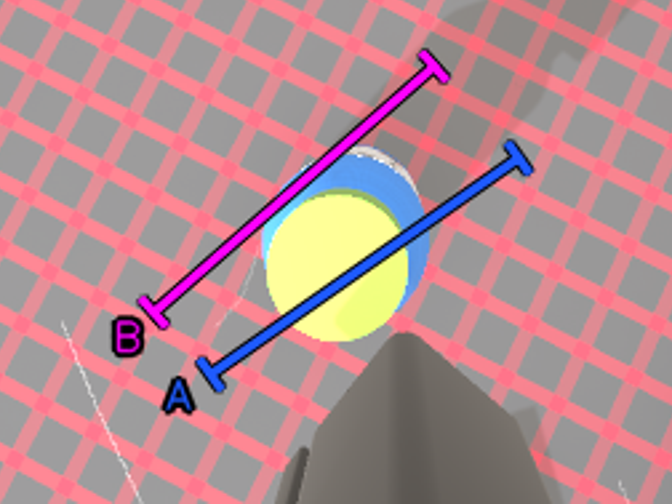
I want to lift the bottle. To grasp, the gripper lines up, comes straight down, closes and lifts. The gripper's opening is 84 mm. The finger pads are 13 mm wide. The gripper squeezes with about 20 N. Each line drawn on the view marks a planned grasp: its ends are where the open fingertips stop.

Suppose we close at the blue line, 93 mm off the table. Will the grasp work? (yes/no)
yes
